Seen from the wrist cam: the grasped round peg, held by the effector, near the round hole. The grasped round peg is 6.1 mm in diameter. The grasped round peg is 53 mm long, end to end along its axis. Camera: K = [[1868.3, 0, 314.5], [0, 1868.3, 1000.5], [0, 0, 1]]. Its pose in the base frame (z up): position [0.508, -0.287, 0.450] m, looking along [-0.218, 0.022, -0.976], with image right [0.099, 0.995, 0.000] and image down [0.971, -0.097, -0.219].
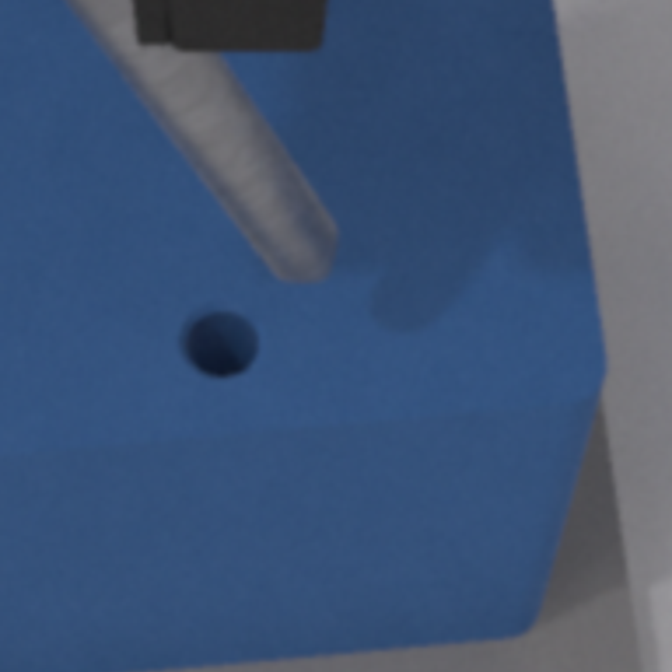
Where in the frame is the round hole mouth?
(222, 340)

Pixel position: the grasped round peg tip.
(319, 269)

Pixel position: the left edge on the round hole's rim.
(185, 341)

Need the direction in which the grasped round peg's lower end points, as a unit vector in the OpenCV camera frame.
[0.37, 0.16, 0.92]

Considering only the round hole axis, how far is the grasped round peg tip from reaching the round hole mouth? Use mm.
12 mm

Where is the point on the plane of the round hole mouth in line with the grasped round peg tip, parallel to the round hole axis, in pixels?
(319, 352)

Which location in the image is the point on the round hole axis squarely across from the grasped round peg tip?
(215, 256)

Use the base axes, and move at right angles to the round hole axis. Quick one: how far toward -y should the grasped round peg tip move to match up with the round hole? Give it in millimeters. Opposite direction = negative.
8

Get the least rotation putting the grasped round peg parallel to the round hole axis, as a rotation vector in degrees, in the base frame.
[-22, -1, 0]

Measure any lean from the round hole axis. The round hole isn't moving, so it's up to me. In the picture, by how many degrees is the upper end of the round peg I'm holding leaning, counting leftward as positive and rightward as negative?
22°

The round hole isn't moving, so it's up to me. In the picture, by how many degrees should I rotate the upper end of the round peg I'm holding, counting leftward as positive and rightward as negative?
-22°

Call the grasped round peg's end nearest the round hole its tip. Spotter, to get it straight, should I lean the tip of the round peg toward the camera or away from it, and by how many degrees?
Toward the camera, 2°

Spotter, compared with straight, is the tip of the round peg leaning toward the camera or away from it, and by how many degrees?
Away from the camera, 2°

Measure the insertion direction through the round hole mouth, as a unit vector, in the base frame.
[0.00, 0.00, -1.00]

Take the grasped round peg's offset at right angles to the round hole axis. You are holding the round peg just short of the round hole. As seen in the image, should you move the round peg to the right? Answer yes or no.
No

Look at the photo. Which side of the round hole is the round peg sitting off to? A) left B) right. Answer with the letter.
B

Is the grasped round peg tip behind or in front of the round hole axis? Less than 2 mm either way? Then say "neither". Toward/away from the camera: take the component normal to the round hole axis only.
neither

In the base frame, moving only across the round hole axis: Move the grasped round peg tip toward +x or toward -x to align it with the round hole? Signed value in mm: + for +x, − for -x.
-2
